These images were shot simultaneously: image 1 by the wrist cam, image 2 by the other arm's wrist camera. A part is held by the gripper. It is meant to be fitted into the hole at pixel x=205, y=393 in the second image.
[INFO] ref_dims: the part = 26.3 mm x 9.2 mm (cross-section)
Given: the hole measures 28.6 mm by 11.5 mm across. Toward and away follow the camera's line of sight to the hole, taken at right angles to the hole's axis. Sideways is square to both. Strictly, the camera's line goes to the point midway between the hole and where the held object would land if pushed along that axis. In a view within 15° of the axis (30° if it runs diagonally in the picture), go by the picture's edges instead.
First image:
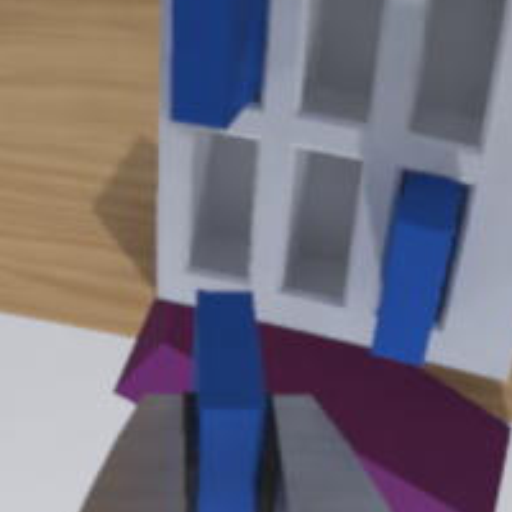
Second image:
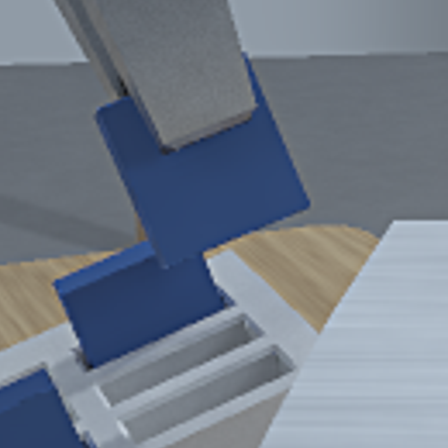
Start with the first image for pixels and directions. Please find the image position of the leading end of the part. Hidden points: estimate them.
(220, 352)

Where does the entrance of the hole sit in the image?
(220, 208)

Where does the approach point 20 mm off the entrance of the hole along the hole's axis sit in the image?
(182, 264)

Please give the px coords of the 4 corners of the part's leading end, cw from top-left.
(195, 288), (252, 289), (242, 410), (191, 409)

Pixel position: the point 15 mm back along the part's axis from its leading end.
(224, 412)

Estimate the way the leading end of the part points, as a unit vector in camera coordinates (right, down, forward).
[0.00, -0.72, 0.69]

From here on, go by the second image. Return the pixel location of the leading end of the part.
(236, 238)

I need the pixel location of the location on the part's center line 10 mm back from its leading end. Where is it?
(212, 184)

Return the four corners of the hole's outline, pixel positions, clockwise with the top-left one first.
(119, 418), (271, 347), (292, 369), (136, 442)

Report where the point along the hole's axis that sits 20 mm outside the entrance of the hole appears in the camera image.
(163, 291)

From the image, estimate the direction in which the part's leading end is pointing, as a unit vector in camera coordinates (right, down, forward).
[0.38, 0.91, 0.13]

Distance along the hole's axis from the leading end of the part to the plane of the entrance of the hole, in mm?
20.4 mm

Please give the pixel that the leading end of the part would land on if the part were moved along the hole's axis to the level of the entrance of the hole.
(276, 340)

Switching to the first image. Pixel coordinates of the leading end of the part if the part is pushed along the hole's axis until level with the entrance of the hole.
(254, 289)

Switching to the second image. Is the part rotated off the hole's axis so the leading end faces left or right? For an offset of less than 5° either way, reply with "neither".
neither

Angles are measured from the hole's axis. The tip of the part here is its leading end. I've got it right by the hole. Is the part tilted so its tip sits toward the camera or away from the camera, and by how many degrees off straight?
Tip toward the camera, 20°

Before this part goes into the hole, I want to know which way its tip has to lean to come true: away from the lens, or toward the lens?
Away from the lens

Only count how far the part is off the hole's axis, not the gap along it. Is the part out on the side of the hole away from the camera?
Yes

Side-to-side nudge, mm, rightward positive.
-14.5 mm

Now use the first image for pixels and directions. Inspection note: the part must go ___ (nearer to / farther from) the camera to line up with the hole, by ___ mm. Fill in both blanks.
Nearer to, 11.7 mm

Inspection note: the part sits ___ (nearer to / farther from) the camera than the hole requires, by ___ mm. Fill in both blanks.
Farther from, 11.7 mm
